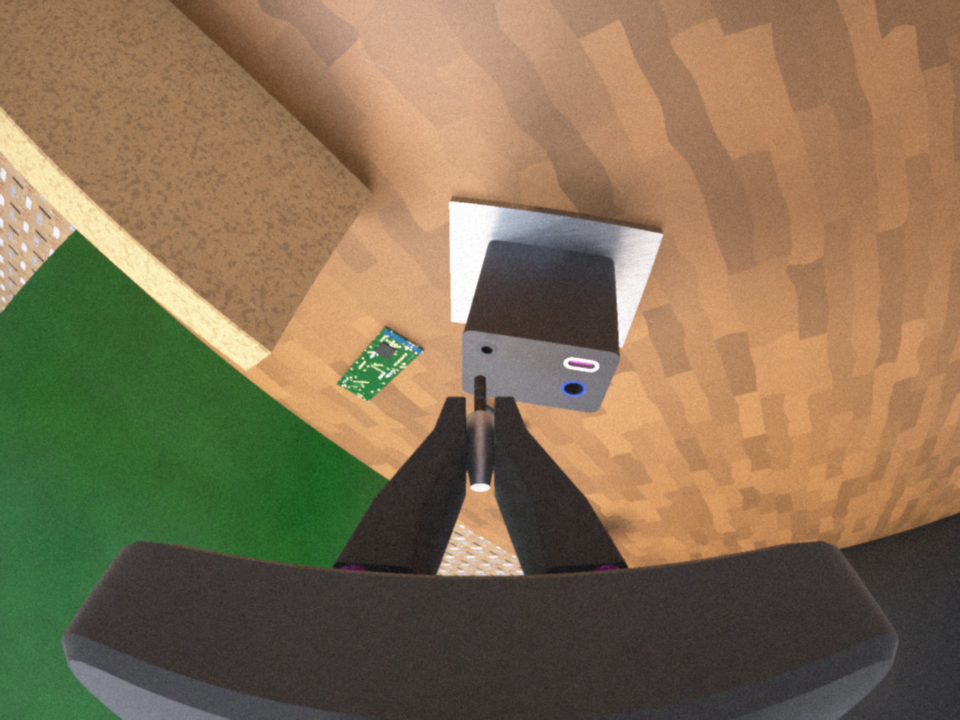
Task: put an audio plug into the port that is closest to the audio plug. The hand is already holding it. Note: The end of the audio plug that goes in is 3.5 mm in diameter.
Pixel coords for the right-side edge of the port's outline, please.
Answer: [492, 351]
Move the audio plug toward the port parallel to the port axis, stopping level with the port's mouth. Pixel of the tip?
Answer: [486, 347]
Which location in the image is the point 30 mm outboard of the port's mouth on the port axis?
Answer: [468, 432]
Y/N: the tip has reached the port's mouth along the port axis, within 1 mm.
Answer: no
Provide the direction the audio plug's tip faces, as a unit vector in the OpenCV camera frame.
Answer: [0.00, -0.77, 0.64]
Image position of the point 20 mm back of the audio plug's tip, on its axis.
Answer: [480, 437]
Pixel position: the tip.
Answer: [480, 377]
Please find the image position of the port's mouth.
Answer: [486, 350]
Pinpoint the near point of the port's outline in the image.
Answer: [487, 346]
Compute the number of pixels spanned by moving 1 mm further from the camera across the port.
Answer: 2.1
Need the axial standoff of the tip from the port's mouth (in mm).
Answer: 11.8
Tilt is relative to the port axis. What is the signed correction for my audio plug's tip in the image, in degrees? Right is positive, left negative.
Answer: 10°
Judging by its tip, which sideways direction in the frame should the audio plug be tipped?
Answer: Right
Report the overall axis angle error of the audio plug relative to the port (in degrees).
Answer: 10
